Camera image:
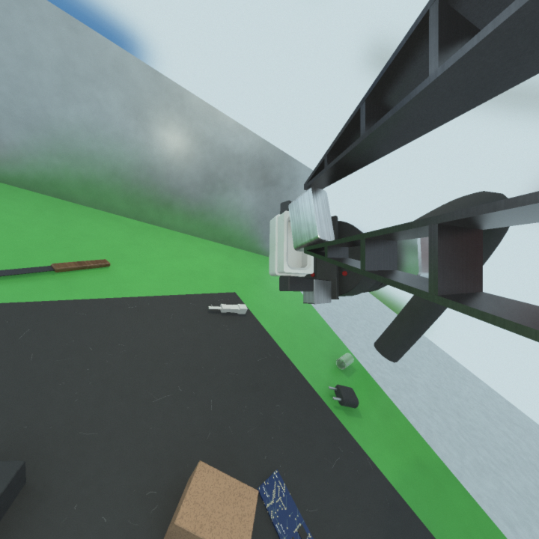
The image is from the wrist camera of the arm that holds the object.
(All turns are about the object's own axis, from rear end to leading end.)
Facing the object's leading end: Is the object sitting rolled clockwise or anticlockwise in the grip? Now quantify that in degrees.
2 degrees anticlockwise

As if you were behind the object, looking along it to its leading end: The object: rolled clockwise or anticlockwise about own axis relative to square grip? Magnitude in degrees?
2 degrees clockwise

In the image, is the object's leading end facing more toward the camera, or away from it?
away
